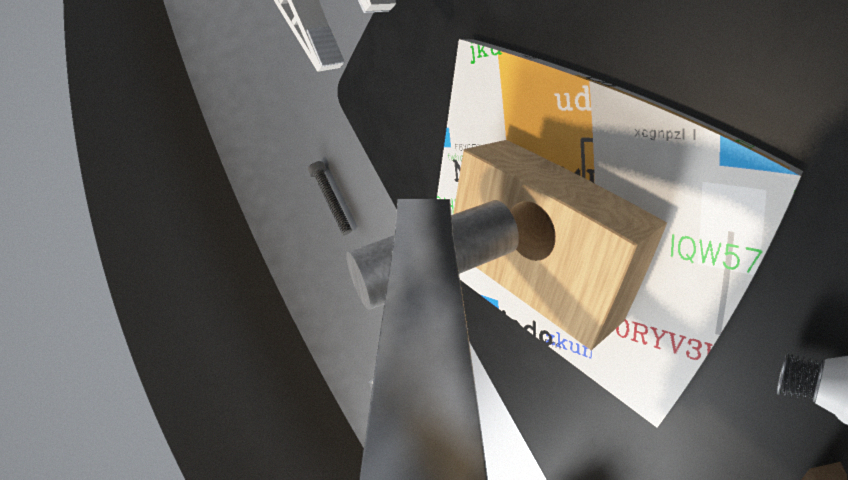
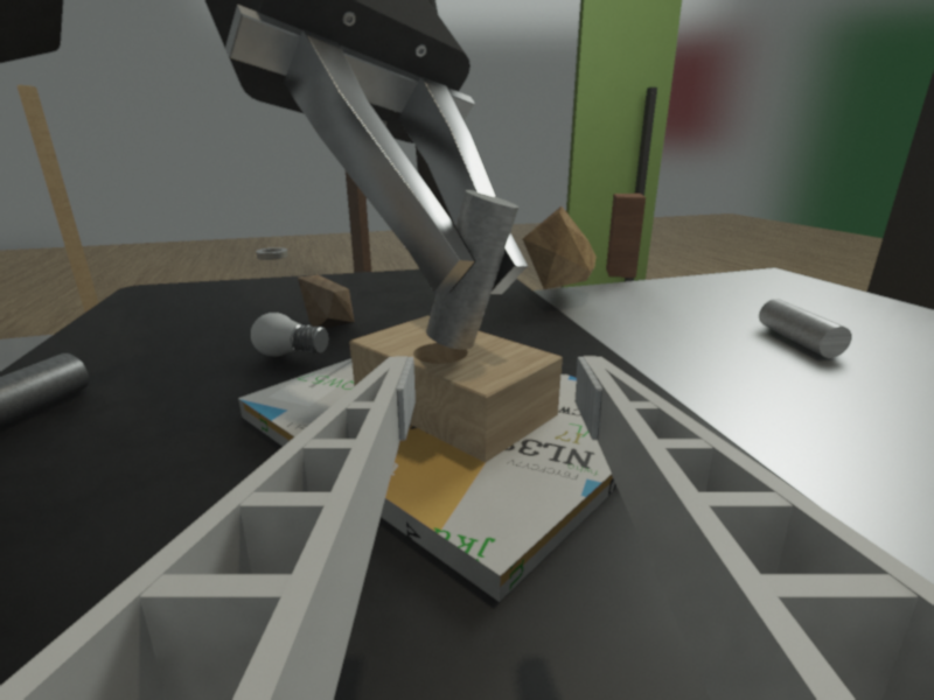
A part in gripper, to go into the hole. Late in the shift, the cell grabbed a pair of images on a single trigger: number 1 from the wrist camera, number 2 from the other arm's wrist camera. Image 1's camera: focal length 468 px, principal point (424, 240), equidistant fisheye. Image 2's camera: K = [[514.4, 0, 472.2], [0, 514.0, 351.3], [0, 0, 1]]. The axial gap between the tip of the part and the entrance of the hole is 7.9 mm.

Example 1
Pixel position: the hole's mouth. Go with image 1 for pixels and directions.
(530, 231)
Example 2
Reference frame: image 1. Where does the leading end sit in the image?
(502, 226)
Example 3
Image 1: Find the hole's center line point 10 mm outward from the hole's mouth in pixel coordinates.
(511, 239)
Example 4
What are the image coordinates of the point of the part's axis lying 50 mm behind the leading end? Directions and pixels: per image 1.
(360, 279)
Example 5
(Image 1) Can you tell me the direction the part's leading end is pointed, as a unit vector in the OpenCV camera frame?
[0.89, -0.32, 0.33]
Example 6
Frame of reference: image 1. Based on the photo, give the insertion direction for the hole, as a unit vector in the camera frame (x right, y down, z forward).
[0.76, -0.28, 0.59]
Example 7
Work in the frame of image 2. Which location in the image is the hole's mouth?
(440, 352)
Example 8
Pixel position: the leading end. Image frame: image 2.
(450, 337)
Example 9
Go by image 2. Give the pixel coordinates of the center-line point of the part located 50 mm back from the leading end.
(491, 201)
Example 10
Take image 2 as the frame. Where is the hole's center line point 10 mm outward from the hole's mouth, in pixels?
(439, 327)
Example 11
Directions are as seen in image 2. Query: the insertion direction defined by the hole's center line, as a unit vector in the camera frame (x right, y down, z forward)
[0.00, 0.92, 0.38]
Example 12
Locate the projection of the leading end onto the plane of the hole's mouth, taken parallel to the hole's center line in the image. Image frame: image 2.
(450, 357)
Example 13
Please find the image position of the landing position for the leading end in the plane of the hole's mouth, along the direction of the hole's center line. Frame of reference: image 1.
(517, 220)
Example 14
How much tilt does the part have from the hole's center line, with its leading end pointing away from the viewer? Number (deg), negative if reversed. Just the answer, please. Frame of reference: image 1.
-17
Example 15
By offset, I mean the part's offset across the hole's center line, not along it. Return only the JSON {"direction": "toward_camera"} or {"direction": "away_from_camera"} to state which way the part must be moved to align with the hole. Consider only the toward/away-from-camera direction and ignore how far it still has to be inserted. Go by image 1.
{"direction": "toward_camera"}
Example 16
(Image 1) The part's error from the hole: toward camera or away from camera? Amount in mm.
Away from camera, 4 mm.
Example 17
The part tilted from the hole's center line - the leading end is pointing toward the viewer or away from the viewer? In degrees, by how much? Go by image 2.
Away, 1°
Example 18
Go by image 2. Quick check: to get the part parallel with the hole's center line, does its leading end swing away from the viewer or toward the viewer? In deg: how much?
Toward, 1°
